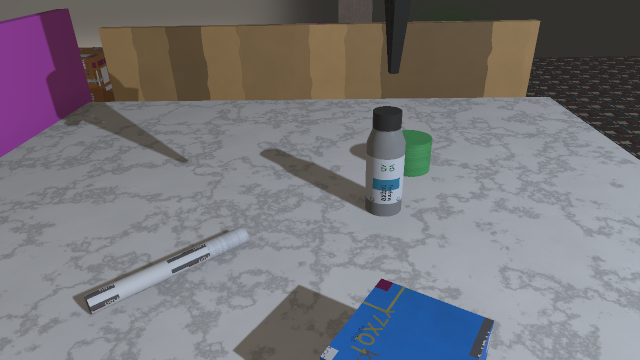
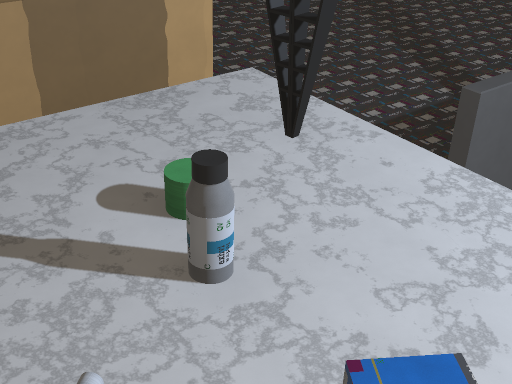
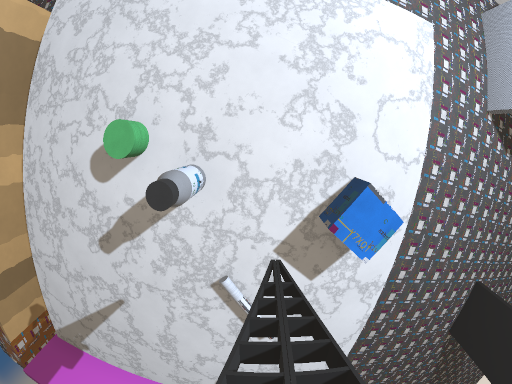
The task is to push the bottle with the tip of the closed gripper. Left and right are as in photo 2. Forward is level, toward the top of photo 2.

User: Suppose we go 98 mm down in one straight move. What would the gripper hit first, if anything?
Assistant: Nothing
